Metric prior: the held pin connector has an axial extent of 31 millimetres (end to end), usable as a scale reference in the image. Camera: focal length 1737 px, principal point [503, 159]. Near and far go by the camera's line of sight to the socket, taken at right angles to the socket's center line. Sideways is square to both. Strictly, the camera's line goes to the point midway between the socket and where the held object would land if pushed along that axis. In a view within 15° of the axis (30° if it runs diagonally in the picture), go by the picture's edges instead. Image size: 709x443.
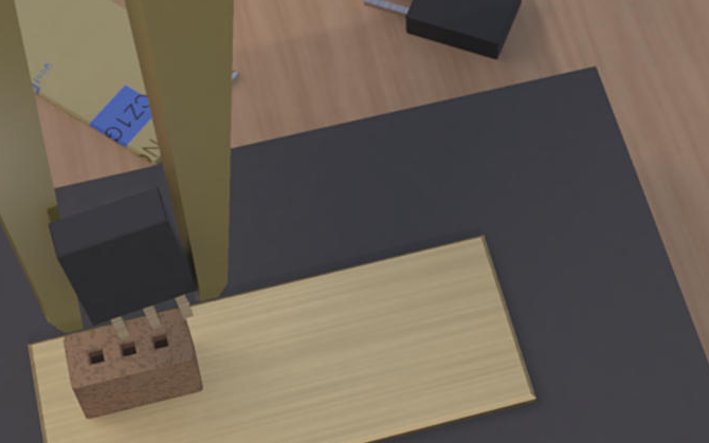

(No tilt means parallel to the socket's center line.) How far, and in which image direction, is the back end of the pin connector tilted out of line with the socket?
3° to the left
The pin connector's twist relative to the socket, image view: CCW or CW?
CCW
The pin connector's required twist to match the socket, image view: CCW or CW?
CW
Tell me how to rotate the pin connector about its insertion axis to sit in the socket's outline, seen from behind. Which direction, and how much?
Clockwise, 4 degrees
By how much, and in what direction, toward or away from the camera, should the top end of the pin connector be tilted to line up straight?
4° toward the camera
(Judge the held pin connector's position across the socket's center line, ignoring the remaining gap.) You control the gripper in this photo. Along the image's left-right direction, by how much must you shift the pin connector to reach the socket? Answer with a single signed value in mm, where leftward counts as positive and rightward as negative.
+5.3 mm
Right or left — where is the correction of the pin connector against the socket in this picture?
Left
